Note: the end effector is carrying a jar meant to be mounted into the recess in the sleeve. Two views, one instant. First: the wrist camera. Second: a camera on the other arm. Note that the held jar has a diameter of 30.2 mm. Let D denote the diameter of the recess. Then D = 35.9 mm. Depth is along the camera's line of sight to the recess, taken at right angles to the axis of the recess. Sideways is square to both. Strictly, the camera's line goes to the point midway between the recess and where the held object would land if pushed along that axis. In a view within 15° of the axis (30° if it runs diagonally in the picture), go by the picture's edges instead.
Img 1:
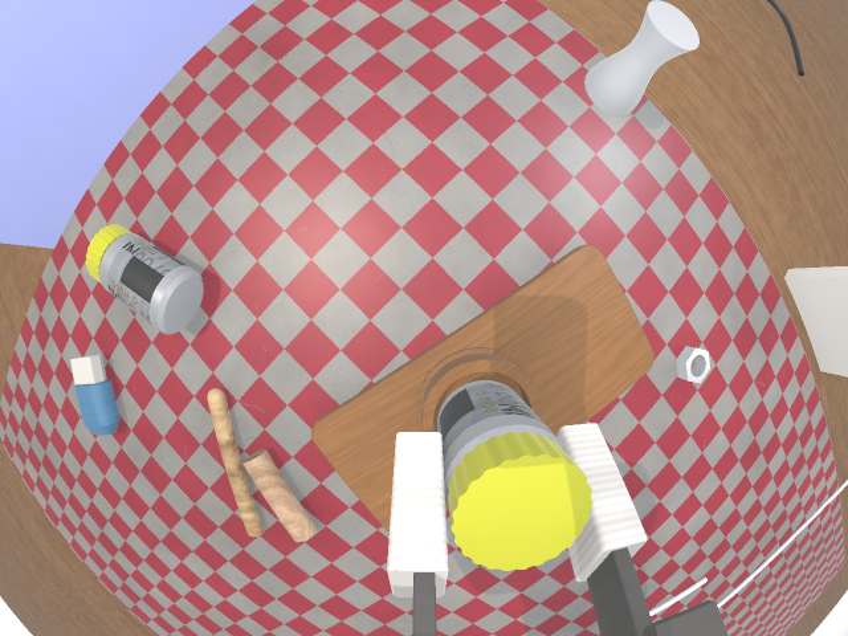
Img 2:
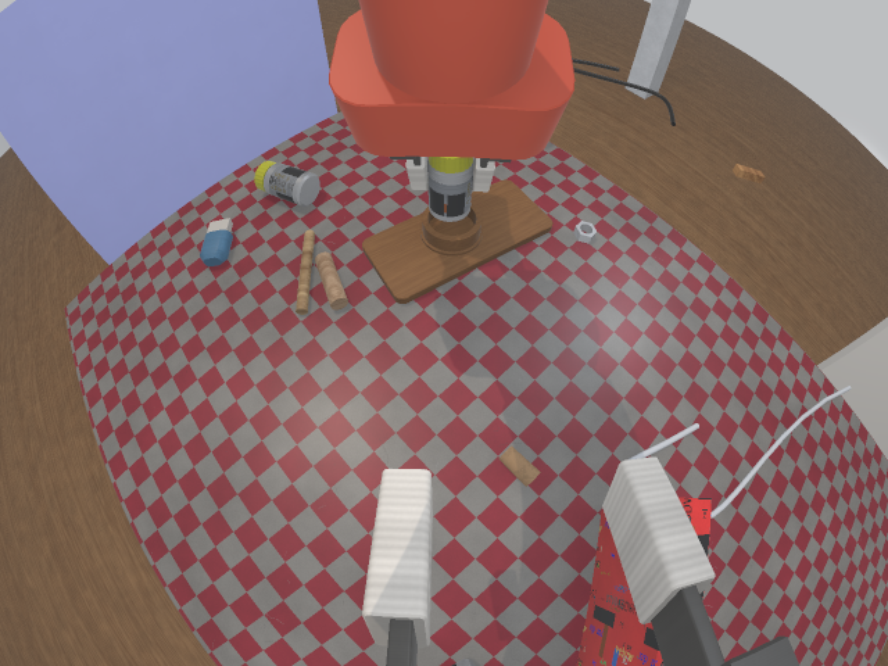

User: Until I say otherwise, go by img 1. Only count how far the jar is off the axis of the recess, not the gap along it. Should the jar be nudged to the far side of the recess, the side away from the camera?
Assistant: Yes

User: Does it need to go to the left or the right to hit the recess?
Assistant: right

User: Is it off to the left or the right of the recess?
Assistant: left
